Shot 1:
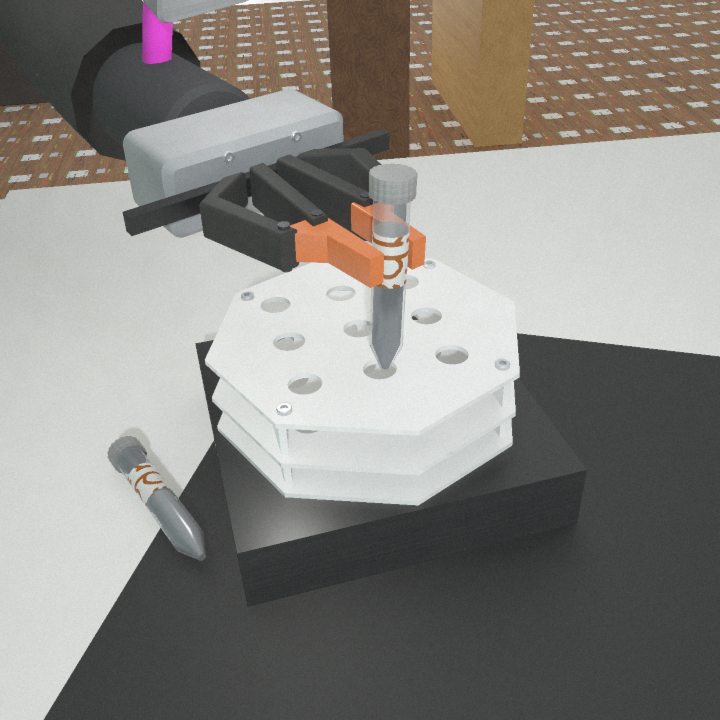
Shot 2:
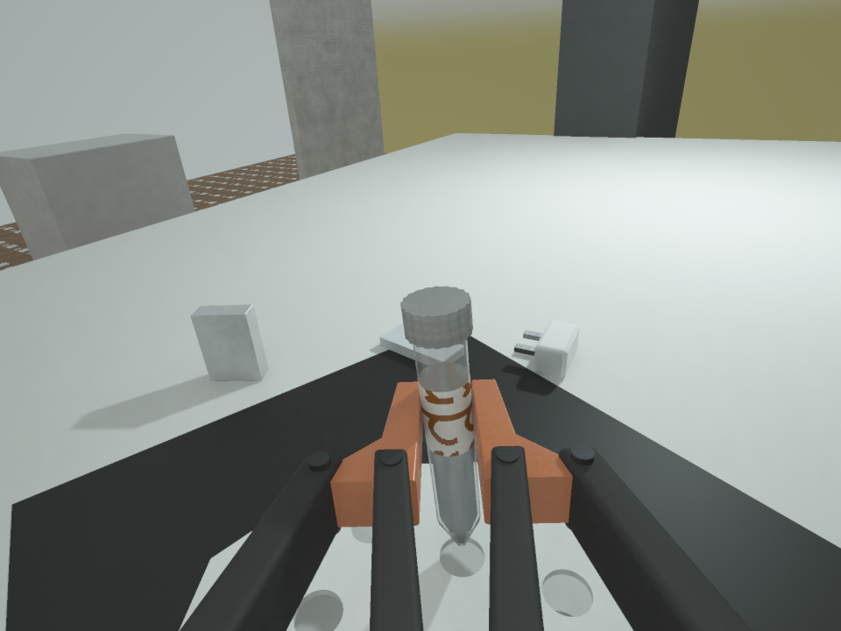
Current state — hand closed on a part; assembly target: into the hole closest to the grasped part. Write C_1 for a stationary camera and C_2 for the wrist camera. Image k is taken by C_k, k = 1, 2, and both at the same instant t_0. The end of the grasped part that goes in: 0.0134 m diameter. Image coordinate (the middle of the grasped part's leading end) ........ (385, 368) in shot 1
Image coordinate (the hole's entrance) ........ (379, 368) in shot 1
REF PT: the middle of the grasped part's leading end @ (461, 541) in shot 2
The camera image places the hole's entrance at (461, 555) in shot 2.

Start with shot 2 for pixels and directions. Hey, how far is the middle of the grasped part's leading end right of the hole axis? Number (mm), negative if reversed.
0
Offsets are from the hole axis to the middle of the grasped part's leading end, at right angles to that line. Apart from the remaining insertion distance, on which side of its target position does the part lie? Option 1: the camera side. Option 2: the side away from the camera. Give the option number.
2
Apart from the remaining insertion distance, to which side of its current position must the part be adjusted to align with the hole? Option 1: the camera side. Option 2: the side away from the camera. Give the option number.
1
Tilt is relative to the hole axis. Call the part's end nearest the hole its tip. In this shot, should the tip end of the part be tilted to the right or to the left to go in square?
It should be tilted to the left.
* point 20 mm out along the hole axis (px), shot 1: (378, 328)
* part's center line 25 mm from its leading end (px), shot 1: (387, 316)
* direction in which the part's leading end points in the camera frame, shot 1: [-0.02, 0.82, 0.57]
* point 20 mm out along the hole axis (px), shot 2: (460, 510)
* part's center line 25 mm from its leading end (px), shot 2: (455, 482)
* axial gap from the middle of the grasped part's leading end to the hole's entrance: 2 mm
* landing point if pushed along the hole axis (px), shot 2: (461, 545)
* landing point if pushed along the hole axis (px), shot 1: (385, 372)
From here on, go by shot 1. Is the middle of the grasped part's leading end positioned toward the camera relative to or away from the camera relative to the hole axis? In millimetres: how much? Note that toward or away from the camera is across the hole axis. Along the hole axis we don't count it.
toward, 3 mm
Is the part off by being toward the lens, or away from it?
Toward the lens, 3 mm.
